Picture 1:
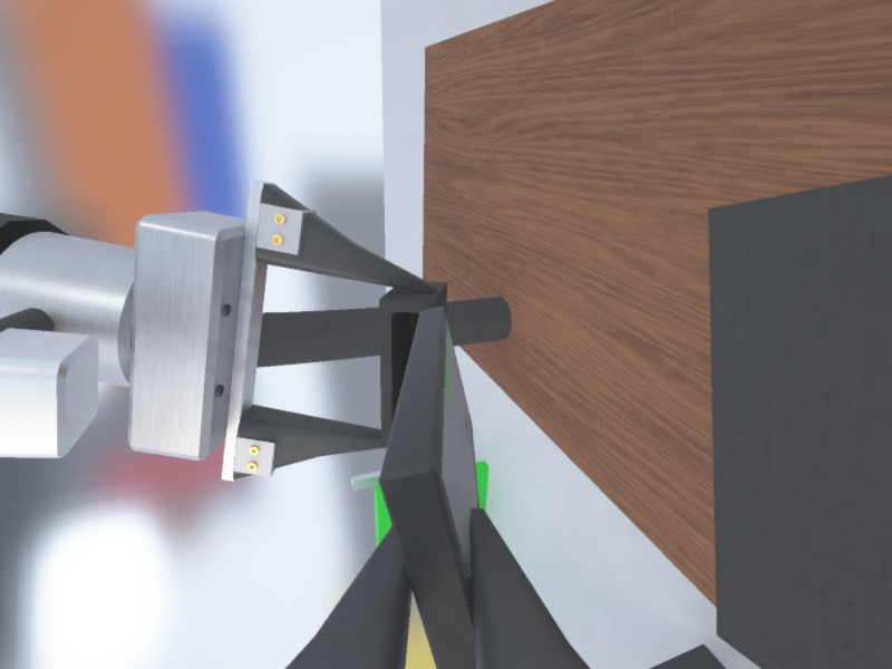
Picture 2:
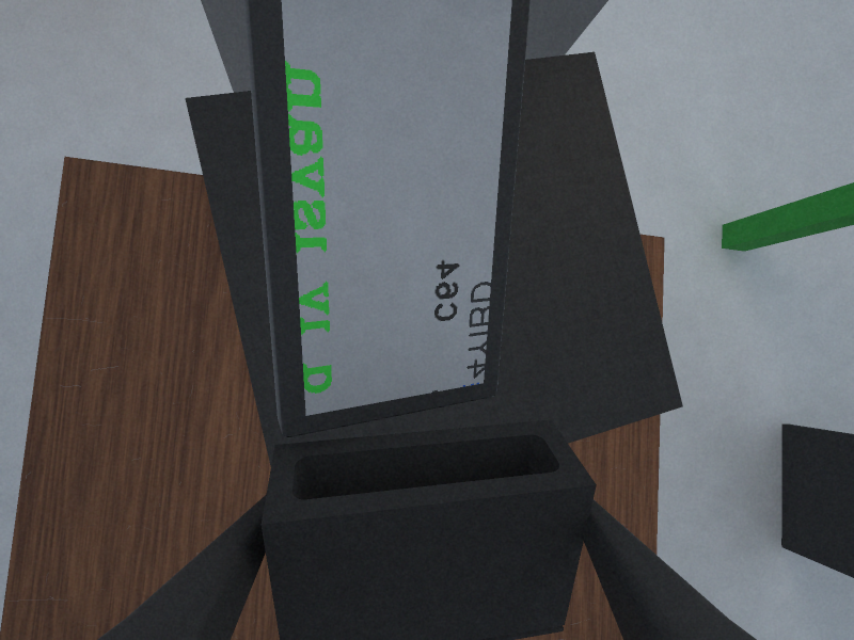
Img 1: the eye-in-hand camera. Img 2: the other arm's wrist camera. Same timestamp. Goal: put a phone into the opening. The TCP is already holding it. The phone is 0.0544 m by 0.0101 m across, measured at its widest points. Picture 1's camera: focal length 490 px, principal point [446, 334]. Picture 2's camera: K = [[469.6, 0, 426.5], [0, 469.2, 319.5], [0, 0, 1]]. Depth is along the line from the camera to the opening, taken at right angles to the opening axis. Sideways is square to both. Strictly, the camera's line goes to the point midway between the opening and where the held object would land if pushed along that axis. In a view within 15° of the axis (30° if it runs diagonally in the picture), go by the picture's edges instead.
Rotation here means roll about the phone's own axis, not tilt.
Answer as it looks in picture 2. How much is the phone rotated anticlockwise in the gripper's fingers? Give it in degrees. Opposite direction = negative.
+14
